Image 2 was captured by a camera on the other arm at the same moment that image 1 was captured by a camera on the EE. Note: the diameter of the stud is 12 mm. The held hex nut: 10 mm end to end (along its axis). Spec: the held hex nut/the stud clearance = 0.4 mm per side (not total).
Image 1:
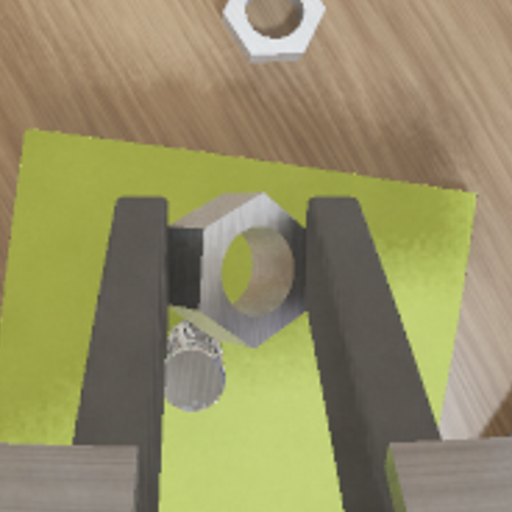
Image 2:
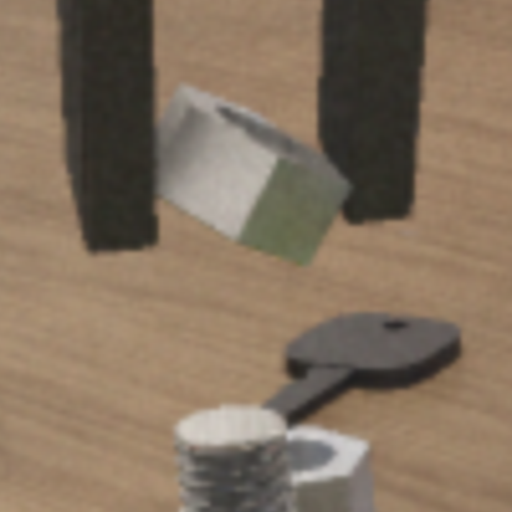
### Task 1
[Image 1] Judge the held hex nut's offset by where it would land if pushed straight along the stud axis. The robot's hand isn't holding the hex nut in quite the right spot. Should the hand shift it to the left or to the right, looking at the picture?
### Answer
It should shift it to the left.

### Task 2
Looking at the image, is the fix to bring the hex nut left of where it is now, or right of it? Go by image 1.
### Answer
The fix is to bring it left.

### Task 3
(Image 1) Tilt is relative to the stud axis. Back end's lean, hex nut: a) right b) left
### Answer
a

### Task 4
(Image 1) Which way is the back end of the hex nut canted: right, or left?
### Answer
It's canted right.

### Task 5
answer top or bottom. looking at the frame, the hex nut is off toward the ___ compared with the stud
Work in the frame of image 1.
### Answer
top

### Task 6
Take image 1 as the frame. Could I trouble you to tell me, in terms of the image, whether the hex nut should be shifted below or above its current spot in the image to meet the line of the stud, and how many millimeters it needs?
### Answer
Below, 21.1 mm
